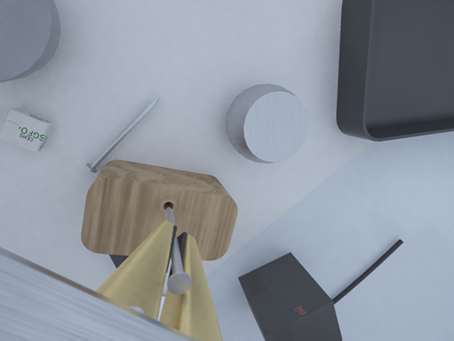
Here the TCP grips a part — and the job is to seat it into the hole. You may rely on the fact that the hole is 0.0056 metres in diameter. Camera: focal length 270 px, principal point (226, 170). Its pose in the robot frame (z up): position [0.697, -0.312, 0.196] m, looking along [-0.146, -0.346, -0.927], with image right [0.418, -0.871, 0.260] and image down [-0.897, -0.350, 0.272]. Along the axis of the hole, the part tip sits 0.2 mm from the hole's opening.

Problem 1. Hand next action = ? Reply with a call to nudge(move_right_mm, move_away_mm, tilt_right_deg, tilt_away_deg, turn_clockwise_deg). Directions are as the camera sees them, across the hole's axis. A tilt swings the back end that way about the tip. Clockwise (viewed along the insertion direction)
nudge(0.1, -0.1, 0, 0, 0)
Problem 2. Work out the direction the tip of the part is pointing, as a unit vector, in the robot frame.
[0.00, 0.00, -1.00]
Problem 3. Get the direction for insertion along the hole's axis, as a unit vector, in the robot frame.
[0.00, 0.00, -1.00]
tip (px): (168, 207)
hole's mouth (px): (168, 206)
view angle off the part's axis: 24°
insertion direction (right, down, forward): [-0.26, -0.27, 0.93]
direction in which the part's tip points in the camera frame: [-0.26, -0.27, 0.93]
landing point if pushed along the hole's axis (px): (168, 206)
